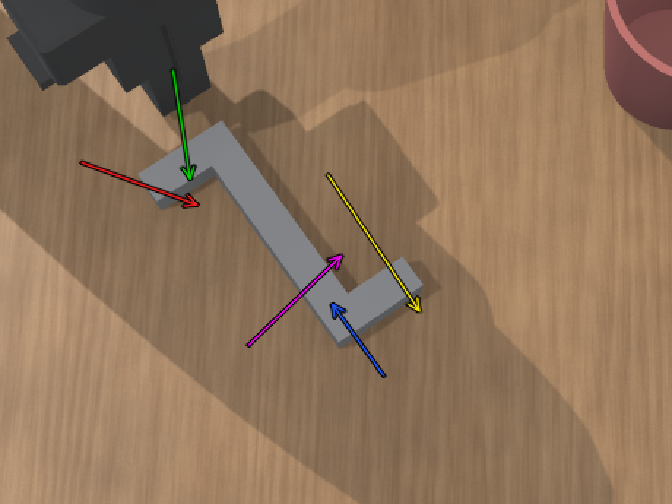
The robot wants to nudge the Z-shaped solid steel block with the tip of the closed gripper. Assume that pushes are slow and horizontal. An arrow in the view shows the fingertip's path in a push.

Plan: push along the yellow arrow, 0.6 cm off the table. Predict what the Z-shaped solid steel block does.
It slides, and turns clockwise by about 10° (seen from above).
